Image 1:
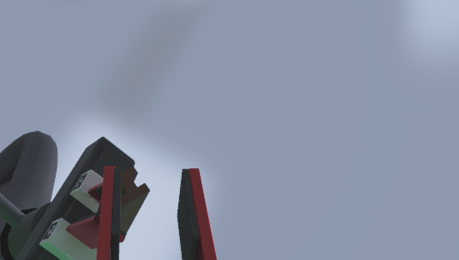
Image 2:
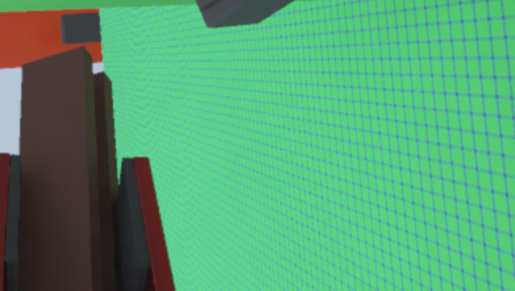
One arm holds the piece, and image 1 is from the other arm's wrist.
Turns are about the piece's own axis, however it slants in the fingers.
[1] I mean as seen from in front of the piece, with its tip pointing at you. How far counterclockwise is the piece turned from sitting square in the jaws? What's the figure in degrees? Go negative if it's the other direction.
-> -30
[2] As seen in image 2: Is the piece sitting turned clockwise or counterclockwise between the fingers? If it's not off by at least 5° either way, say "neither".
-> counterclockwise
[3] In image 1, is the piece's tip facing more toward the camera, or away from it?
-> toward
